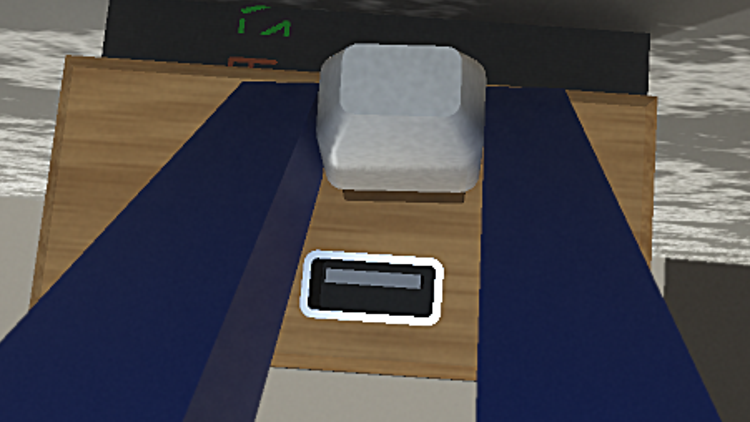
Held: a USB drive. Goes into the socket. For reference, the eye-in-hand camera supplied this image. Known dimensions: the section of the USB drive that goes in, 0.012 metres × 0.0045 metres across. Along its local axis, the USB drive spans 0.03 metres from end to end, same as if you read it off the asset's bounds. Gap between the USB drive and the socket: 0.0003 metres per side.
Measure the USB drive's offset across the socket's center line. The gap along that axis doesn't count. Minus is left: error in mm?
3 mm

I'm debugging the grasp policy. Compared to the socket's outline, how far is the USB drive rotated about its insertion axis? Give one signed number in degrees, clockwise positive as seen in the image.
-3°

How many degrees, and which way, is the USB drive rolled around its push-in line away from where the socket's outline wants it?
3° counterclockwise.

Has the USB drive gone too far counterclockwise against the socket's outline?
Yes

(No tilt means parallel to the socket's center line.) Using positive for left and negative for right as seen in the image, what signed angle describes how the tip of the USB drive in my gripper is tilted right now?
2°

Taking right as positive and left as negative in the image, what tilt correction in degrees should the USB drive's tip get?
2°

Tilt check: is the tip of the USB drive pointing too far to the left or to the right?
left

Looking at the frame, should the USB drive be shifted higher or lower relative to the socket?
Lower

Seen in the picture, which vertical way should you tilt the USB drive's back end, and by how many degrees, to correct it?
Down, 11°
